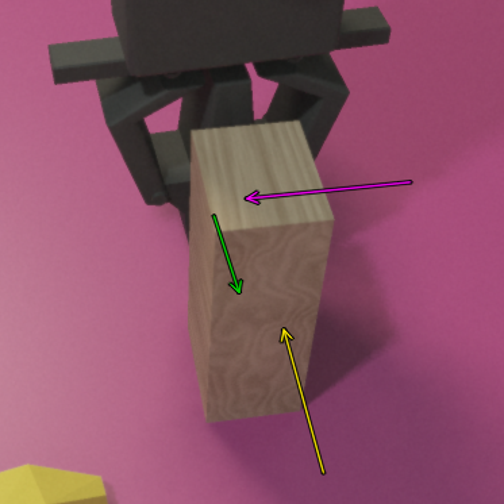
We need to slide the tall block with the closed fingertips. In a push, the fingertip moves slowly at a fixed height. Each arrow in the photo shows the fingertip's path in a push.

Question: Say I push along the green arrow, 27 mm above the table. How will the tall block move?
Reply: It slides along with almost no turn.
